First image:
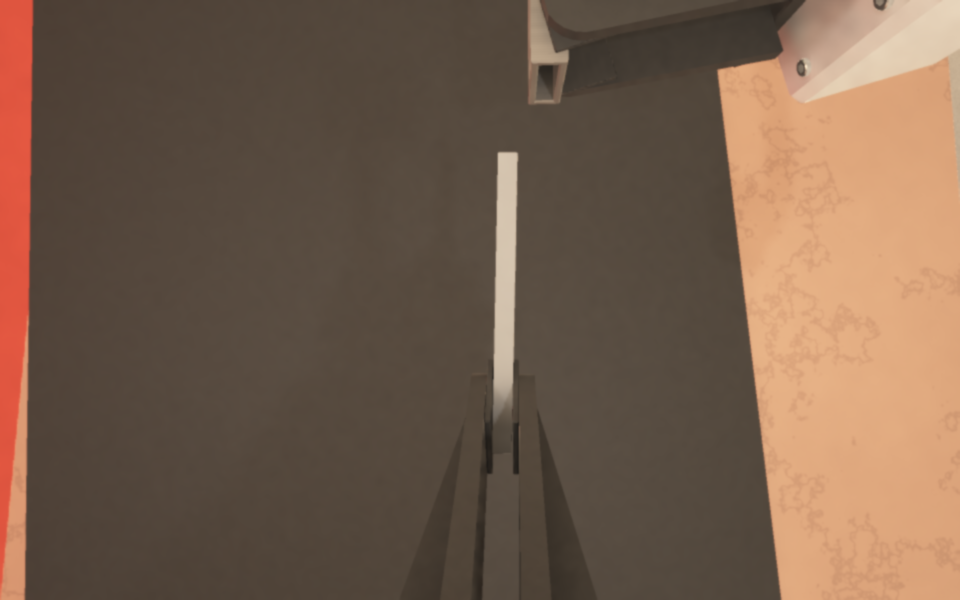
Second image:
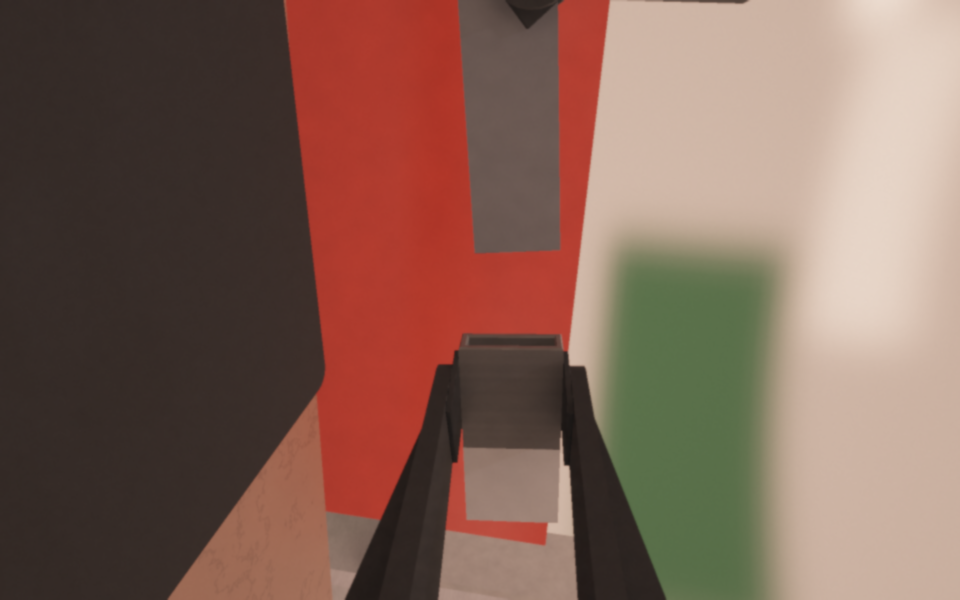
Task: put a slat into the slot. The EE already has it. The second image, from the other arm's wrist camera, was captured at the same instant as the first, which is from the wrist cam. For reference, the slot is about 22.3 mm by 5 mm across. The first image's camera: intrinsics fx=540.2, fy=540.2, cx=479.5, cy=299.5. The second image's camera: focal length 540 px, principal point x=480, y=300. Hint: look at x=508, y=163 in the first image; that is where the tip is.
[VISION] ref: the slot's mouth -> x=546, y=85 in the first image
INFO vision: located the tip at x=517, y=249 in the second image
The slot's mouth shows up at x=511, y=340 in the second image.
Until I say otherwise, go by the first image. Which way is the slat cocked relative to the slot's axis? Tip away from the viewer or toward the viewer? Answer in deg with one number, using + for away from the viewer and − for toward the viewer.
-2
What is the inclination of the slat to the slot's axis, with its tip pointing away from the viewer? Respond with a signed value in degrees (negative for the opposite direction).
-2
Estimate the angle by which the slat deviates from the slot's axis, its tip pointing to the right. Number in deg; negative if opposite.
1
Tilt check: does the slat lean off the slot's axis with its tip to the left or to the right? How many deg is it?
Right, 1°
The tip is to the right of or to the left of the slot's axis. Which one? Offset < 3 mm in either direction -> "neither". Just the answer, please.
Left
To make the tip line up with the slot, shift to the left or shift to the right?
Right
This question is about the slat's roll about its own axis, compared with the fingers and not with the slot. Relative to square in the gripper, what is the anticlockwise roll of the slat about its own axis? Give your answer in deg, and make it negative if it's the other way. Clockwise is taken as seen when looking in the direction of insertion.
0
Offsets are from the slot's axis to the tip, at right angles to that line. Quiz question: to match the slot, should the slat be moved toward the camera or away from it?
Away from it
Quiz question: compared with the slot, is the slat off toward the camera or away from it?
Toward it
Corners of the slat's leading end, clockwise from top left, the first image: x=498, y=152, x=517, y=152, x=517, y=173, x=500, y=173
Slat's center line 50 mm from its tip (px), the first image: x=504, y=353
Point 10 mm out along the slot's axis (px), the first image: x=546, y=122
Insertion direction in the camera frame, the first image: [0.00, -1.00, 0.03]
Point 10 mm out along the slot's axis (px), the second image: x=510, y=304
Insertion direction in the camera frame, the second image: [0.03, 0.93, 0.37]
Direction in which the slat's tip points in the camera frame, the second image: [0.06, 0.93, 0.35]
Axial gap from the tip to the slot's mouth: 2.12 cm
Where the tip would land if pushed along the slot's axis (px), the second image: x=517, y=324
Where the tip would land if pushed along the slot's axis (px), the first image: x=508, y=83
